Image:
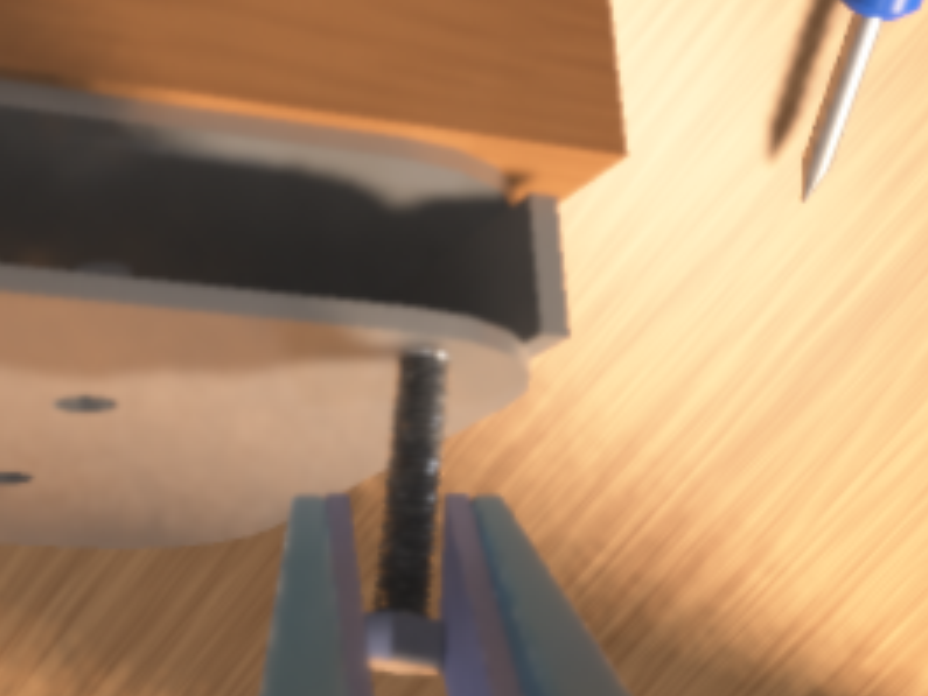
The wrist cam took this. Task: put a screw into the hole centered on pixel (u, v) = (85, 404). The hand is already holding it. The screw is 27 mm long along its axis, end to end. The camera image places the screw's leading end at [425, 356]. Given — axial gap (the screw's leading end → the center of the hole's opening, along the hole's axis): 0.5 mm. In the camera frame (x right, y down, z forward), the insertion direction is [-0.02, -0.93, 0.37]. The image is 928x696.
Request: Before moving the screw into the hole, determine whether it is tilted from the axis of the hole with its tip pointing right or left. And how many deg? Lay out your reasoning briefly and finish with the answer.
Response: Tip at [425, 356]
20 mm back along its center line: [403, 581]
If it were straight, that would be at [438, 583]
The difference has a component of 34.5 px left
At about 11.81 px/mm, that's 34.5 / 11.81 = 2.9 mm
Its rear end leans asin(2.9 / 20) = 8° that way, so its tip points right
=> 8 degrees right
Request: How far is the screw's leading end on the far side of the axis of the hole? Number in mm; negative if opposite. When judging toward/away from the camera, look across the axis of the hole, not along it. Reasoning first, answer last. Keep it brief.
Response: Tip at [425, 356], hole at [85, 404]
Gap along the axis ≈ 0.5 mm
Pushed straight in, it lands at [424, 351]
Its miss has a component of 46.4 px toward the camera
Scale that way ≈ 2.94 px/mm
Offset = 46.4 / 2.94 = 15.8 mm
=> -15.8
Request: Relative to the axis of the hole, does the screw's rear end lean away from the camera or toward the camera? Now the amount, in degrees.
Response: 0 degrees
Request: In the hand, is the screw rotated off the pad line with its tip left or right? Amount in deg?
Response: 7 degrees right
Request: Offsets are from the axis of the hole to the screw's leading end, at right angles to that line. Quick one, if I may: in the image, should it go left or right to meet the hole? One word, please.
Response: left
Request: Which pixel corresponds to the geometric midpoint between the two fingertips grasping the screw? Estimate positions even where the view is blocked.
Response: [394, 571]
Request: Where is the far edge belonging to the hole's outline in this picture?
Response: [88, 412]
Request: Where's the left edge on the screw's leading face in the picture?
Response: [397, 353]
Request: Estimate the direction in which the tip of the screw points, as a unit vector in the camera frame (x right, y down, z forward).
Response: [0.13, -0.92, 0.36]
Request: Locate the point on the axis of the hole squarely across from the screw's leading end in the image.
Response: [84, 409]
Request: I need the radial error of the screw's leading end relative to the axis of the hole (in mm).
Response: 35.4
